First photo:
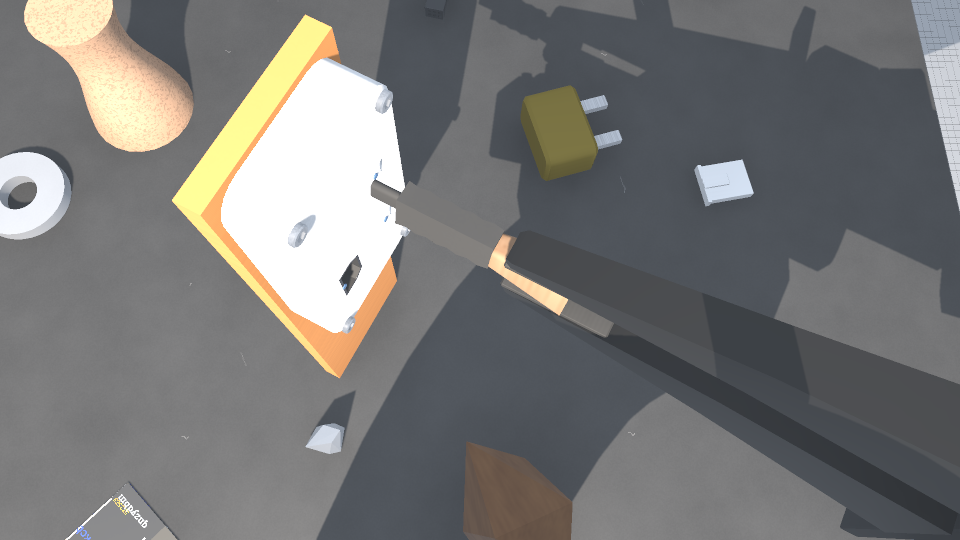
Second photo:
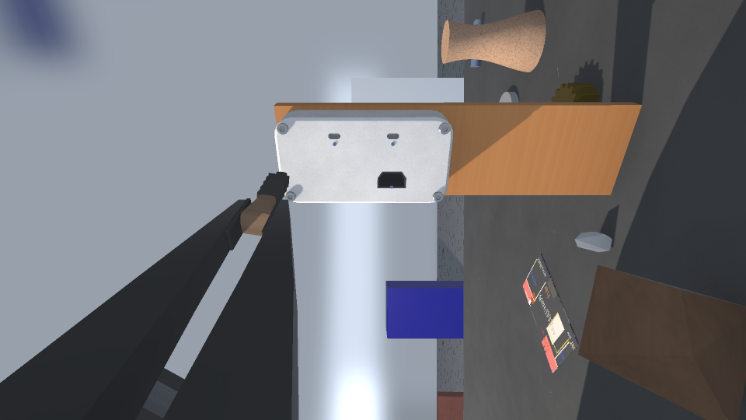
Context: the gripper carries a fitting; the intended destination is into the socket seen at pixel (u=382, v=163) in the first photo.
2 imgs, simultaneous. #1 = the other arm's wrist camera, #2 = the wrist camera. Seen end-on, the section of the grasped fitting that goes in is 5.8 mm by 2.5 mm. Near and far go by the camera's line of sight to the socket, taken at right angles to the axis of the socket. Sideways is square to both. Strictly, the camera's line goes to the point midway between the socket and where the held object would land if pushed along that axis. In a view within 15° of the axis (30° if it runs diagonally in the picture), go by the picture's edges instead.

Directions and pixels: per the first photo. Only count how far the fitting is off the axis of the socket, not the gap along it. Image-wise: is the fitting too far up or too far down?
Too far down

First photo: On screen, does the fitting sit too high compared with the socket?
No

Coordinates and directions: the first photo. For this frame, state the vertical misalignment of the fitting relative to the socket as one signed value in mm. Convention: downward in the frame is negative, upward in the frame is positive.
-6.8 mm

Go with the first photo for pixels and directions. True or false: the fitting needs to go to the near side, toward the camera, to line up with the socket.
False

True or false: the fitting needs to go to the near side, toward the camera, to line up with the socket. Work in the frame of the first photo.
False
